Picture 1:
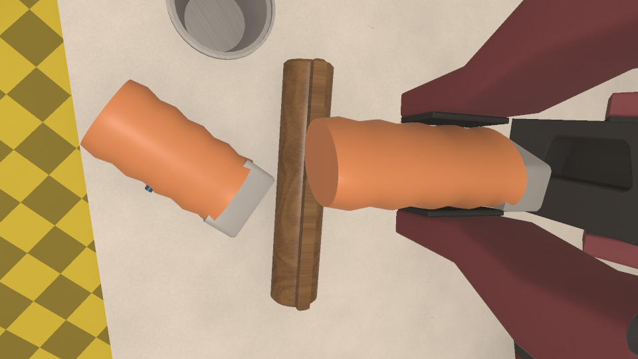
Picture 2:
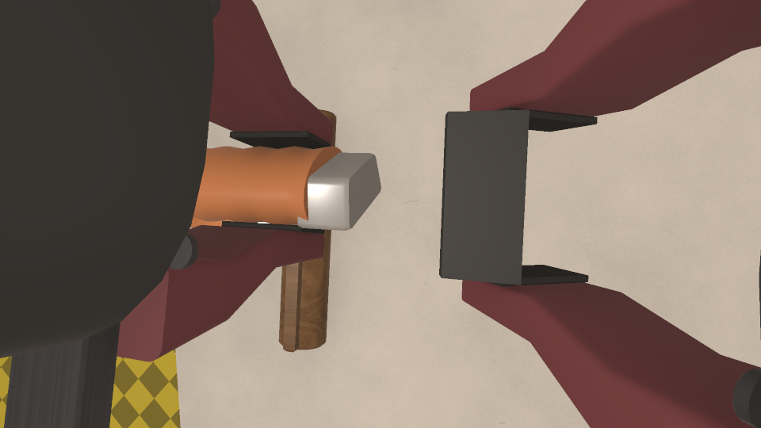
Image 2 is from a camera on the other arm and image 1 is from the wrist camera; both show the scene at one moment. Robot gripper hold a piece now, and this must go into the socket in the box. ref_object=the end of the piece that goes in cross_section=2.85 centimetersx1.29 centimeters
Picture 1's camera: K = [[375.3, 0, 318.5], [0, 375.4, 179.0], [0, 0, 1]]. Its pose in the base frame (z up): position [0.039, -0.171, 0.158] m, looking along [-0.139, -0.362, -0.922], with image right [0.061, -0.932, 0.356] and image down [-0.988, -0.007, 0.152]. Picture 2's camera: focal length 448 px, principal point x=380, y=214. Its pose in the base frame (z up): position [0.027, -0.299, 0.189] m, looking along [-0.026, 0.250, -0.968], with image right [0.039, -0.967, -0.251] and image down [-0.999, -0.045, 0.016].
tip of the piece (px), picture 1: x=514, y=167
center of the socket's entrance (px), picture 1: x=582, y=160
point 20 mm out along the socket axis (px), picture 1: x=533, y=158
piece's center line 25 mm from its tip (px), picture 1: x=444, y=164
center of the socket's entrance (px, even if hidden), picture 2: x=456, y=178
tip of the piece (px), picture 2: x=365, y=187
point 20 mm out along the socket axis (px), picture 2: x=377, y=176
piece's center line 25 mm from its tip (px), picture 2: x=281, y=184
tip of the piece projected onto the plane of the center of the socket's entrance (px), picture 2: x=456, y=190
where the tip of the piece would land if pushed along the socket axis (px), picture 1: x=573, y=168
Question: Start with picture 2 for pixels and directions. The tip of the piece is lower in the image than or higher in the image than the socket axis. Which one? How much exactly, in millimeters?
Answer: 3.0 mm lower
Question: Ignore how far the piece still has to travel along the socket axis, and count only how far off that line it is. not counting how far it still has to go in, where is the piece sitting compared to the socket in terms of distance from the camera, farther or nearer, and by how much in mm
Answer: farther, 2.1 mm
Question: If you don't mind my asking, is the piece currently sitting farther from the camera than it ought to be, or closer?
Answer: farther
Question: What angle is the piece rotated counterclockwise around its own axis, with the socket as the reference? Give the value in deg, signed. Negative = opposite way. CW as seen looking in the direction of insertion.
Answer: -22.2
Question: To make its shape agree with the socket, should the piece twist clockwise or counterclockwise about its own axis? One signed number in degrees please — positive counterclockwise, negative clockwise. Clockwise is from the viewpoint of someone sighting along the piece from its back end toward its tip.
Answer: 22.2
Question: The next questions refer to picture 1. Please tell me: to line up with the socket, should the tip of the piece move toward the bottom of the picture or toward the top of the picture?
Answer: up
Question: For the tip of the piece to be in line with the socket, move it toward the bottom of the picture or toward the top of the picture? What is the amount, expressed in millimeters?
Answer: 2.7 mm up
